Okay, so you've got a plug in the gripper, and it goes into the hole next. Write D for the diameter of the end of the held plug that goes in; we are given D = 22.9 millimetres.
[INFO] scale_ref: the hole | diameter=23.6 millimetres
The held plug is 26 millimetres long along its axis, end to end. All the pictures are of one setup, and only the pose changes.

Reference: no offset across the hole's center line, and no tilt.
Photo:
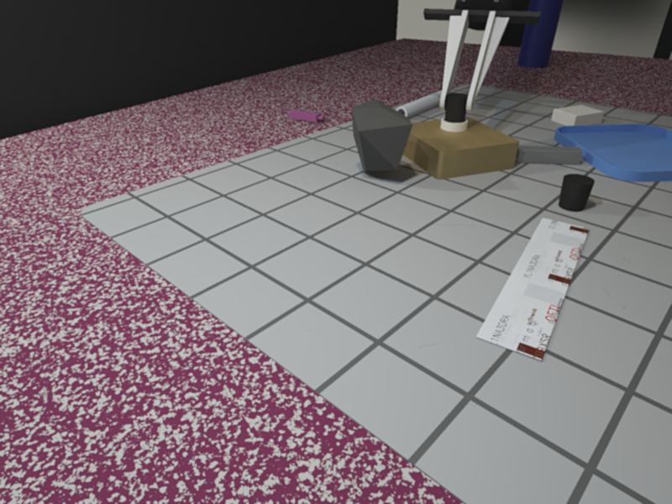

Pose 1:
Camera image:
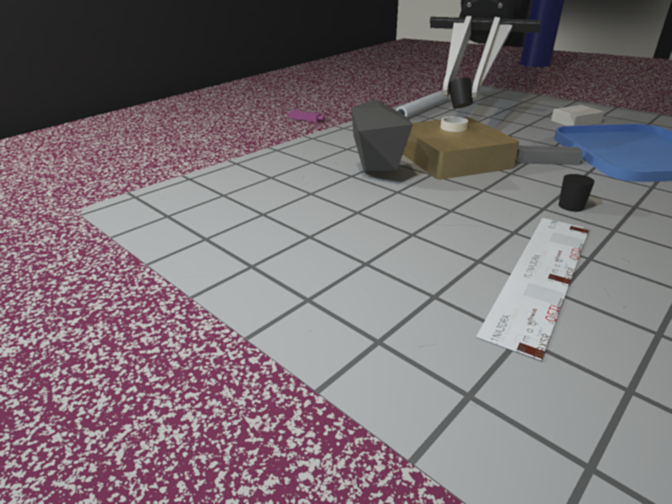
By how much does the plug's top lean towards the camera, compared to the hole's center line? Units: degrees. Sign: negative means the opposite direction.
-27
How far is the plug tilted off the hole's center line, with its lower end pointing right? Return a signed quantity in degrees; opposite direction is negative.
16
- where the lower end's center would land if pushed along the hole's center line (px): (461, 119)
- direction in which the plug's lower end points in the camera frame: [0.16, 0.99, 0.04]

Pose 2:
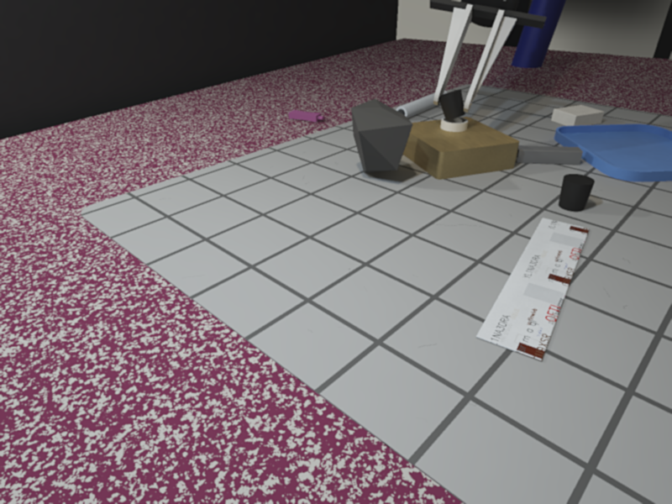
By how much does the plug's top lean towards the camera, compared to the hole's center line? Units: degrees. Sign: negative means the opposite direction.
-8
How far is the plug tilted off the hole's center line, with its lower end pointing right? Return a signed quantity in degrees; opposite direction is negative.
21
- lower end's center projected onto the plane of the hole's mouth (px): (454, 121)
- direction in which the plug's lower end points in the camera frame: [0.32, 0.90, 0.31]

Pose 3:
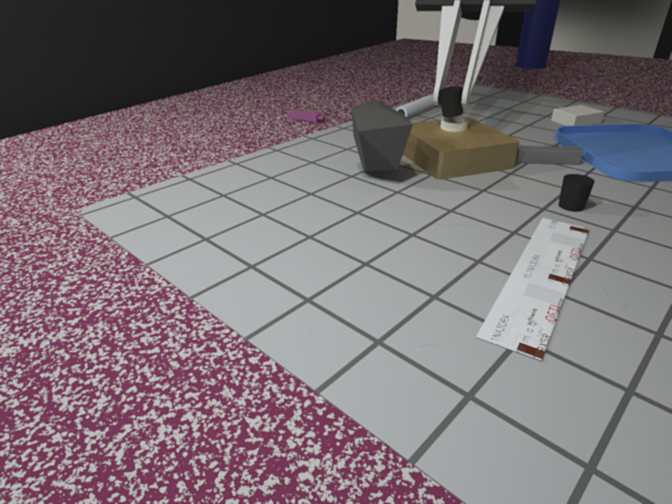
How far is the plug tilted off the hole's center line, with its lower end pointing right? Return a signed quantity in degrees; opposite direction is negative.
11
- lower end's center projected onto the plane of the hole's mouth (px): (451, 123)
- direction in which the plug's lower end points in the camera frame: [0.20, 0.84, 0.50]

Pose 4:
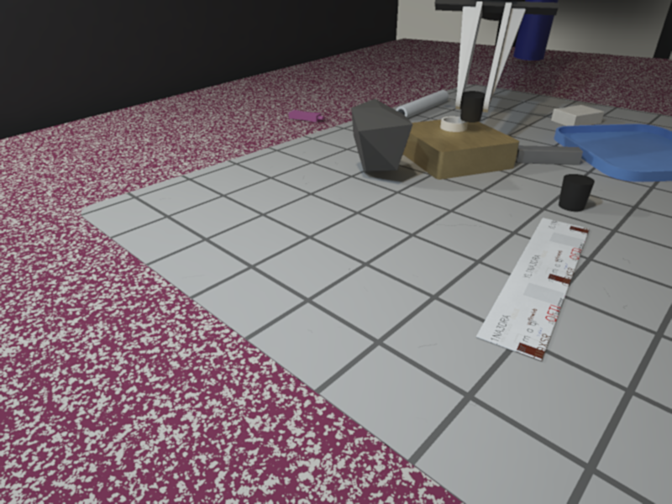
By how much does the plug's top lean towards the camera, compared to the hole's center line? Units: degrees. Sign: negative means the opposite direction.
5
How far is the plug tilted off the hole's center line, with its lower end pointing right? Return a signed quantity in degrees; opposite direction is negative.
0
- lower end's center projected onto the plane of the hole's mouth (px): (469, 123)
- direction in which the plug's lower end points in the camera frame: [0.02, 0.81, 0.59]

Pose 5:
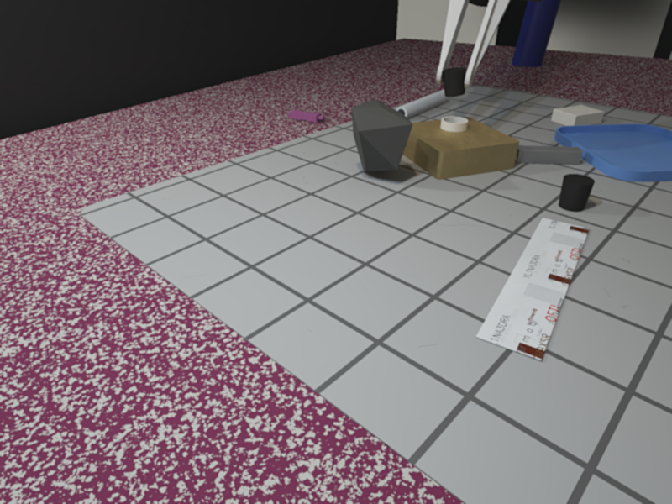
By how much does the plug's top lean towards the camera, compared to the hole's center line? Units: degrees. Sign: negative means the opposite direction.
-1
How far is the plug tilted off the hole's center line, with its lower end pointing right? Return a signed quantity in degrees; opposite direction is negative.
10
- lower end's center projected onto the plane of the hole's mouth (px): (452, 118)
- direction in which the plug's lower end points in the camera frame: [0.17, 0.87, 0.46]

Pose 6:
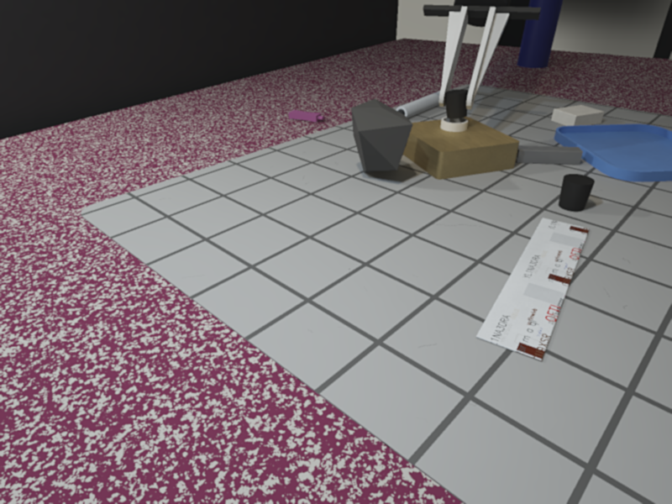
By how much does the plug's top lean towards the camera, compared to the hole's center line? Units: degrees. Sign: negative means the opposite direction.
-1
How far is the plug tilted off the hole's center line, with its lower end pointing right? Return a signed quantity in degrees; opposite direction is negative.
9
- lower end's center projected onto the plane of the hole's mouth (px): (456, 120)
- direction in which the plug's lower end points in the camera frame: [0.14, 0.87, 0.47]

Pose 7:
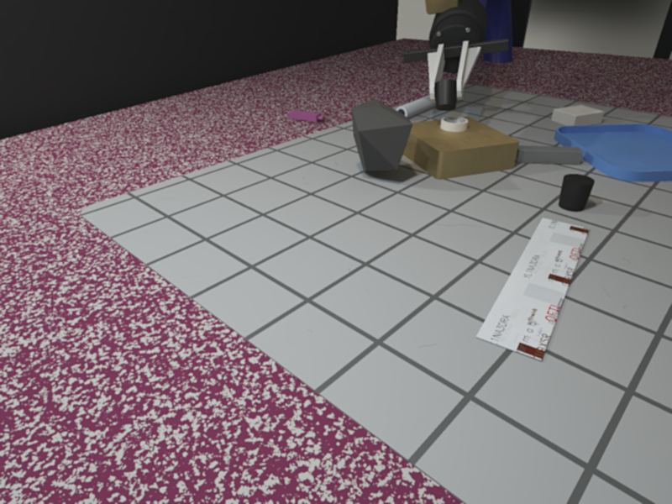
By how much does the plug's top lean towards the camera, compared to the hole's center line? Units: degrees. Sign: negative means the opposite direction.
-33
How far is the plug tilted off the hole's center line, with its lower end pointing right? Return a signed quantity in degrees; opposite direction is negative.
6
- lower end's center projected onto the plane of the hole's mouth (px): (444, 120)
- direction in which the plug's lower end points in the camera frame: [-0.03, 1.00, -0.04]
